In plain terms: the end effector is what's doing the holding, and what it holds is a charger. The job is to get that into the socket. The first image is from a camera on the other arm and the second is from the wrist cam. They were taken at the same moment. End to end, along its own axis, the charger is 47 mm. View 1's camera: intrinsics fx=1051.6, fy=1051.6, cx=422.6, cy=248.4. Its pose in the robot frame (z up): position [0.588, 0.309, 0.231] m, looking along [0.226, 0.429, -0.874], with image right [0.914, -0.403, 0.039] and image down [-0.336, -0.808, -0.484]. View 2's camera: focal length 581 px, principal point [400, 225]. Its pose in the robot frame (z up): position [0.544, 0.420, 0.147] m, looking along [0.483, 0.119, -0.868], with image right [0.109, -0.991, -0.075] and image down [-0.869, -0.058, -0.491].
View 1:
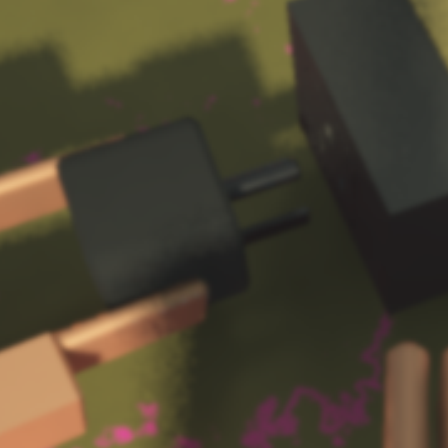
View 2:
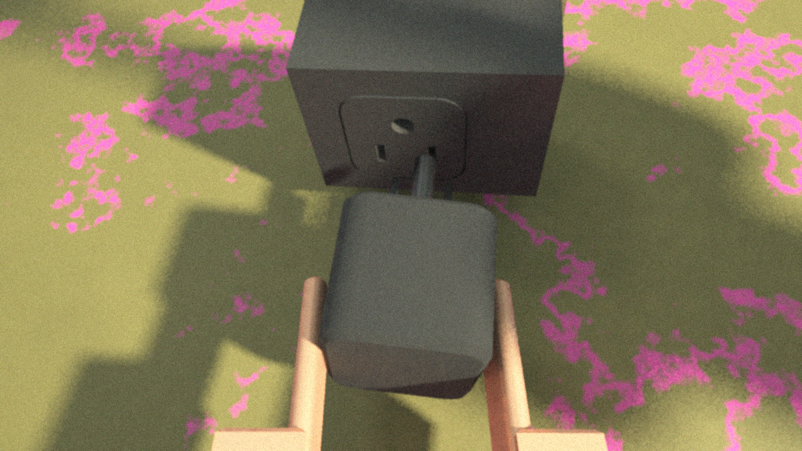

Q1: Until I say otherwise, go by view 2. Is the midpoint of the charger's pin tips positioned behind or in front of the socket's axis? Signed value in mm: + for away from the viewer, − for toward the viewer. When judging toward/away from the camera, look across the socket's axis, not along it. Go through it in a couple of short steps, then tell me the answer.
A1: View 2: tip at [423, 174], socket at [404, 141]
View 1: tip at [298, 180], socket at [330, 148]
Let g be the gap along the axis, d the offset away from view 2's camera, and s the offset to the right in view 2
s ≈ 5.3 mm
In view 2 it looks 6.9 mm out along the axis: 0.8 g + 0.6 d - 0.01 s = 6.9
In view 1 it looks 8.7 mm out along the axis: 0.98 g + 0.16 d - 0.08 s = 8.7
Solving: g = 9.5 mm, d = -1.1 mm
=> -1.1
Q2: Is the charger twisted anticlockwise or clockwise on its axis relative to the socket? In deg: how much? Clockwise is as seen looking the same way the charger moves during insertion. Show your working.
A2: Across its tip, its midline runs from [393, 170] to [453, 177]
Matched to the socket, that would run from [393, 172] to [454, 175]
So it's rolled about 7° clockwise
=> Clockwise, 7 degrees
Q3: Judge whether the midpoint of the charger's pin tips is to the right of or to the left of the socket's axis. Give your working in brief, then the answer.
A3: Tip at [423, 174], socket at [404, 141]
Gap along the axis ≈ 9.4 mm
Pushed straight in, it lands at [426, 141]
Its miss has a component of 21.9 px to the right
Scale that way ≈ 4.15 px/mm
Offset = 21.9 / 4.15 = 5.3 mm
=> Right
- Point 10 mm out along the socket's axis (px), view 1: [288, 163]
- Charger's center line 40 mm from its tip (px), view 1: [120, 240]
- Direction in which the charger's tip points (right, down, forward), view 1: [0.92, -0.33, 0.23]
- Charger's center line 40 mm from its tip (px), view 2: [404, 340]
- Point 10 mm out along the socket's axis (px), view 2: [400, 175]
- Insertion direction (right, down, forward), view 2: [0.11, -0.87, 0.48]
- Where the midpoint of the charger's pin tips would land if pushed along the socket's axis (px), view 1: [339, 166]
